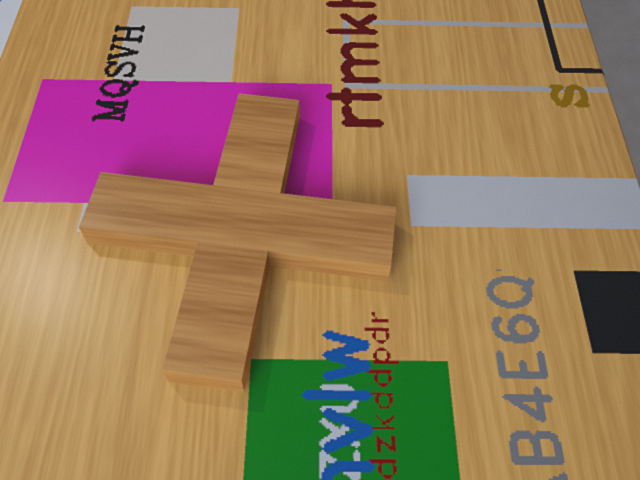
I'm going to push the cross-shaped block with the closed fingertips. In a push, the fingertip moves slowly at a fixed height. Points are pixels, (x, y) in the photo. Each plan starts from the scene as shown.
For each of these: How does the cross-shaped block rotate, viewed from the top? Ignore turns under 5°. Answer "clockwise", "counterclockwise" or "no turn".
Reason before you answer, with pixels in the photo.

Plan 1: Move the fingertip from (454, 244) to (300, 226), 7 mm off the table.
Center of mass: (241, 225)
Looking along the push, its line passes 2 mm right of the center of mass.
That leaves almost no lever to turn it.
Answer: no turn

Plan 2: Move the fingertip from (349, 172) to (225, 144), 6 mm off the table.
Center of mass: (241, 225)
Looking along the push, its line passes 37 mm right of the center of mass.
Pushing on the right turns it counterclockwise.
Answer: counterclockwise

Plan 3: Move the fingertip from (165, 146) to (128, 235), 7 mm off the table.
Center of mass: (241, 225)
Looking along the push, its line passes 41 mm right of the center of mass.
Pushing on the right turns it counterclockwise.
Answer: counterclockwise

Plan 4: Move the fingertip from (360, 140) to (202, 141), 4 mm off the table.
Center of mass: (241, 225)
Looking along the push, its line passes 44 mm right of the center of mass.
Pushing on the right turns it counterclockwise.
Answer: counterclockwise

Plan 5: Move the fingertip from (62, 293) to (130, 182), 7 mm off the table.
Center of mass: (241, 225)
Looking along the push, its line passes 50 mm left of the center of mass.
Pushing on the left turns it clockwise.
Answer: clockwise
